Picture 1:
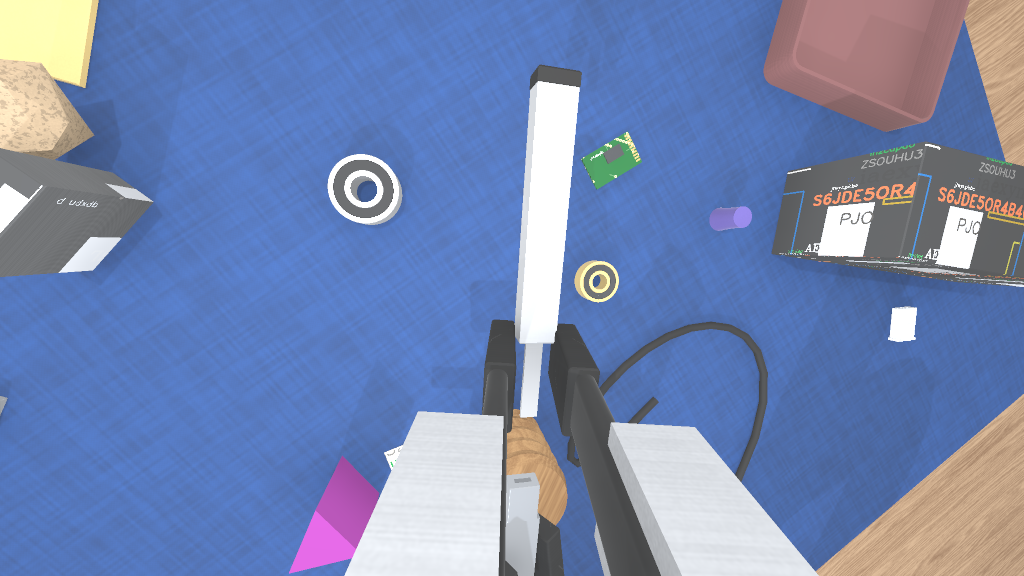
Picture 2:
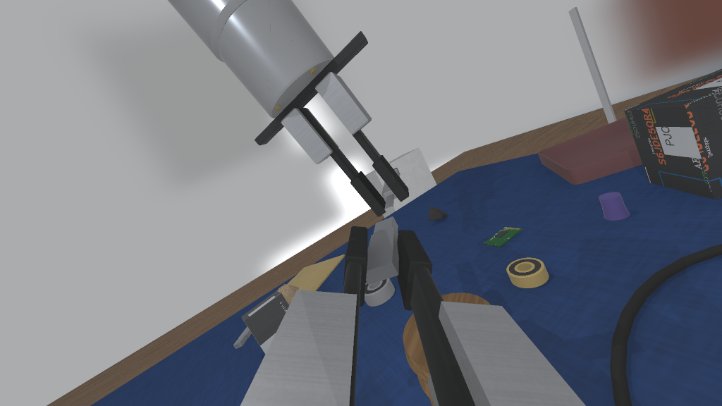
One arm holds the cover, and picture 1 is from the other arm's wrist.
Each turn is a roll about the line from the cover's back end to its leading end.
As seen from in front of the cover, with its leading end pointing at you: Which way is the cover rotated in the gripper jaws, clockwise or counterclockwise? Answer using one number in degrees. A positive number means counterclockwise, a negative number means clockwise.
-31
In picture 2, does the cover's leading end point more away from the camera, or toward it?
Away
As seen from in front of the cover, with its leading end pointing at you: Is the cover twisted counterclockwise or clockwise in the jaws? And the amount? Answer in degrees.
Clockwise, 31°
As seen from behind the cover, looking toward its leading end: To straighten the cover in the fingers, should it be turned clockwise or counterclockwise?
Clockwise
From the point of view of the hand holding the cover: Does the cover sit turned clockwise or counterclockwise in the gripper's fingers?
Counterclockwise
